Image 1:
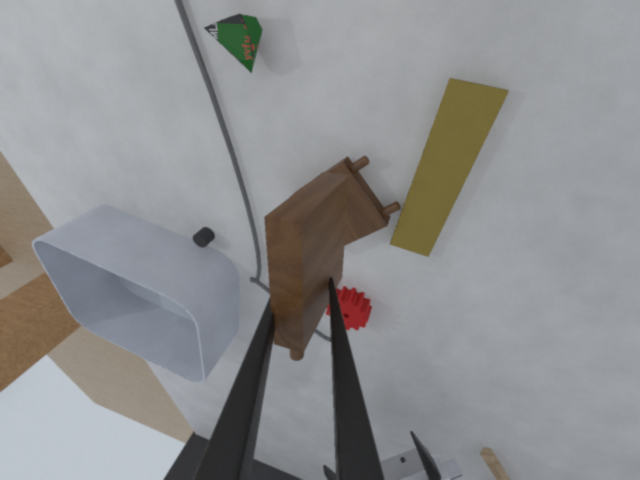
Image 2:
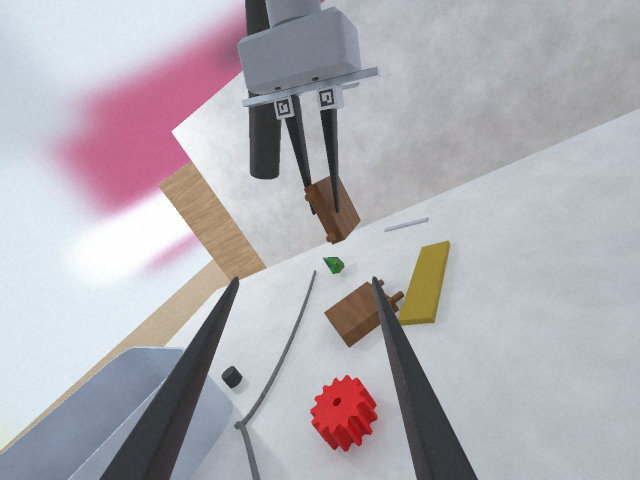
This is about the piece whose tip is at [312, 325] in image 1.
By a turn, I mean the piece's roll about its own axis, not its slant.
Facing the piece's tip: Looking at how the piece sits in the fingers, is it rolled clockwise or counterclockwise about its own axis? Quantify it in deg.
19.8 deg counterclockwise

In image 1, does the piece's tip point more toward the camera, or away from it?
Away
